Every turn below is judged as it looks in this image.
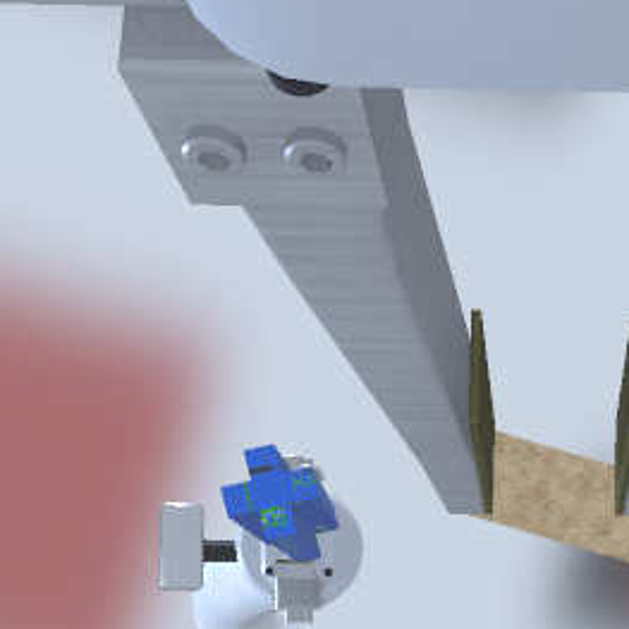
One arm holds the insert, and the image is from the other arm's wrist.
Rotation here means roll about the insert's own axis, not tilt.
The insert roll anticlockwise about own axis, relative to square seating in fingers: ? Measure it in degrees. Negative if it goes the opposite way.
14
